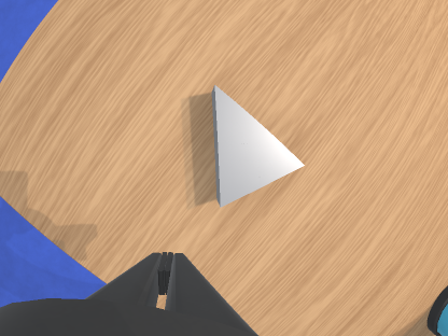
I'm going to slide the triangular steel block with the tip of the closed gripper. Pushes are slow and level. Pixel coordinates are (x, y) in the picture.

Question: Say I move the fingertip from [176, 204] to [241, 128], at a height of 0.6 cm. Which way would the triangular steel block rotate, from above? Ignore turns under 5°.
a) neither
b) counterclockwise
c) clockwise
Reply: c
